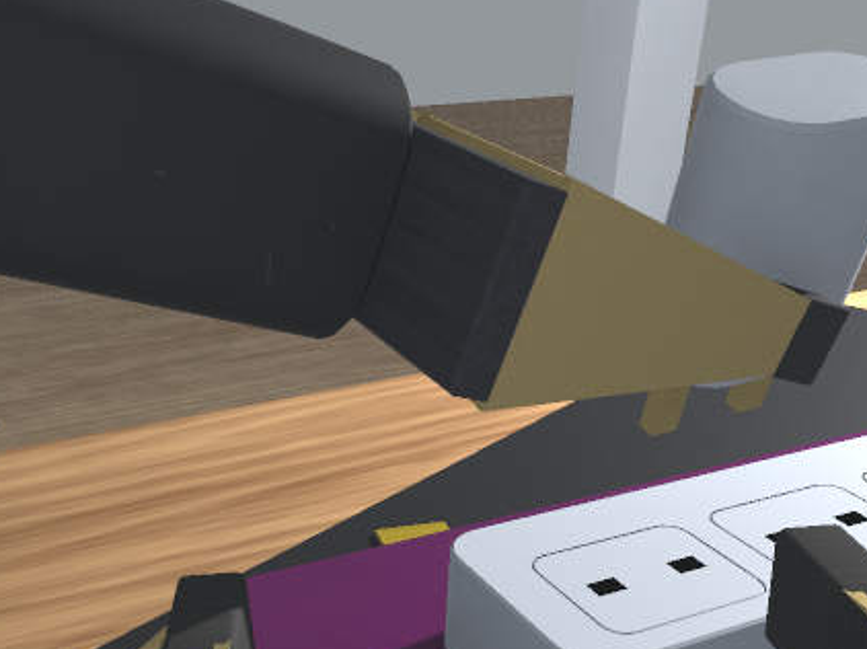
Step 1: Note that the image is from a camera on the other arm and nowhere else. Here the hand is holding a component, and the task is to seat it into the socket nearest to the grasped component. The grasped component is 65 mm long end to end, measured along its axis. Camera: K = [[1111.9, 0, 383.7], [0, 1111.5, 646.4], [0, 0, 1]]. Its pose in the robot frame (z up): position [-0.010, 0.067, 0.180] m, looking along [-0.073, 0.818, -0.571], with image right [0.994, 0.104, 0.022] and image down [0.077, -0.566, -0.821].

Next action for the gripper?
Tilt the component's top 7 degrees left and 12 degrees to the far side, pivoting on its tip. Shift the component 4.7 mm left and 4.5 mm to the near side. Then push it straight in.
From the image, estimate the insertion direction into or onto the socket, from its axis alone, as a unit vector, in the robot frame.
[0.00, 0.00, -1.00]
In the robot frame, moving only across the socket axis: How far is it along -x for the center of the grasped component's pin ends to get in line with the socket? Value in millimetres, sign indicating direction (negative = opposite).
5.4
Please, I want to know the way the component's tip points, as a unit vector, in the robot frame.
[-0.09, 0.23, -0.97]
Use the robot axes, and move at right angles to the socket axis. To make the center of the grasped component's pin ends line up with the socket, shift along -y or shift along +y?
-y
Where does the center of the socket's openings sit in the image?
[647, 575]
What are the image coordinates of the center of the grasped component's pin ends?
[700, 417]
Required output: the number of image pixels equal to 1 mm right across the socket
4.7
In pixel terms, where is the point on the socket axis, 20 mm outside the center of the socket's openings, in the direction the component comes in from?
[662, 493]
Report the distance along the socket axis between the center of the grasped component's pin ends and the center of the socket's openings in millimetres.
35.9 mm
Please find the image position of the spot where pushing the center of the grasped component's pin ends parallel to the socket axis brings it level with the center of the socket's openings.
[670, 569]
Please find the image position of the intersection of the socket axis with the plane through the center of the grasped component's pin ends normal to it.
[675, 422]
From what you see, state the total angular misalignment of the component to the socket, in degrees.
14
